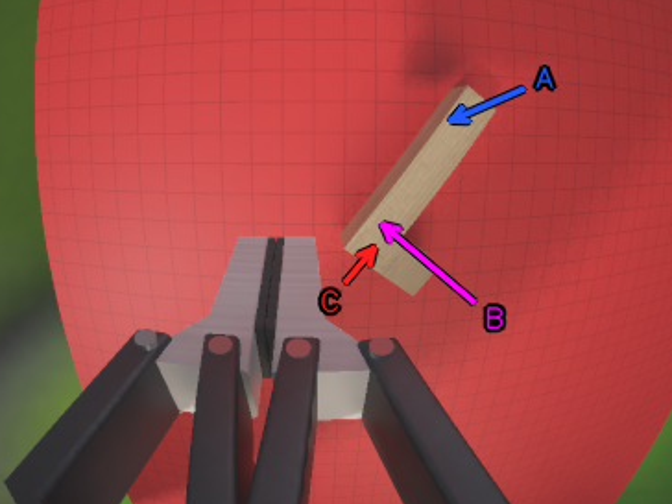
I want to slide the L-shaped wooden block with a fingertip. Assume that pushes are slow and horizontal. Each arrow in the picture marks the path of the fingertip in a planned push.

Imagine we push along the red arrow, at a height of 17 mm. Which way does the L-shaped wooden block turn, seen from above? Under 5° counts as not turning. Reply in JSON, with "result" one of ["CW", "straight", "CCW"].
{"result": "straight"}

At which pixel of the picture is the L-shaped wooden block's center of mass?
(413, 194)
